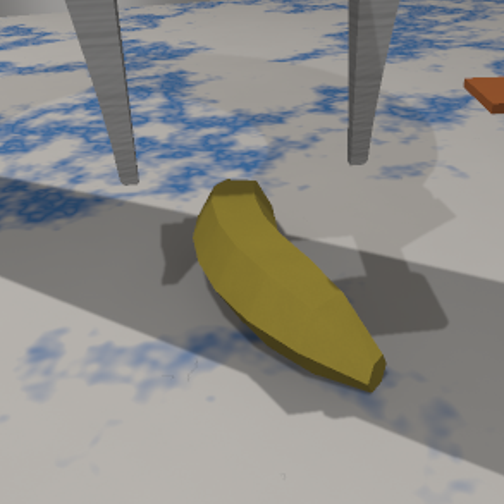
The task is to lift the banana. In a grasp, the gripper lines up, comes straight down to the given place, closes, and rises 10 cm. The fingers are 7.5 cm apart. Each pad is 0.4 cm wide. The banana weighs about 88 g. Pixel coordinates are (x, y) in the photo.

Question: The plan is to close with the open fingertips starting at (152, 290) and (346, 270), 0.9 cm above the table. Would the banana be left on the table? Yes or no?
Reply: No
